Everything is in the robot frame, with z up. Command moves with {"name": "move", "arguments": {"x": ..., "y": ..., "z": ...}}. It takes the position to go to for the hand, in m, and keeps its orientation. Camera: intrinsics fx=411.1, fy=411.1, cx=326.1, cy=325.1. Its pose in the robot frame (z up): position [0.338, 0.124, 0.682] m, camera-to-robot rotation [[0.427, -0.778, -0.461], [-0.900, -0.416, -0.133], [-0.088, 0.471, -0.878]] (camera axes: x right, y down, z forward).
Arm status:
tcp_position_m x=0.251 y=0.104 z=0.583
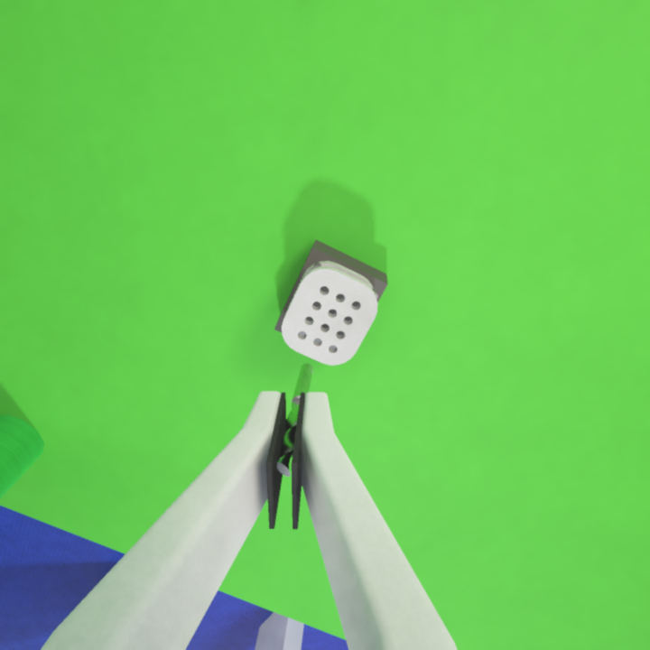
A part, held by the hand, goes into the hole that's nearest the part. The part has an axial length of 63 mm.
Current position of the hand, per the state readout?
x=0.251 y=0.104 z=0.583
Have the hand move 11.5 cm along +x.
{"name": "move", "arguments": {"x": 0.366, "y": 0.104, "z": 0.583}}
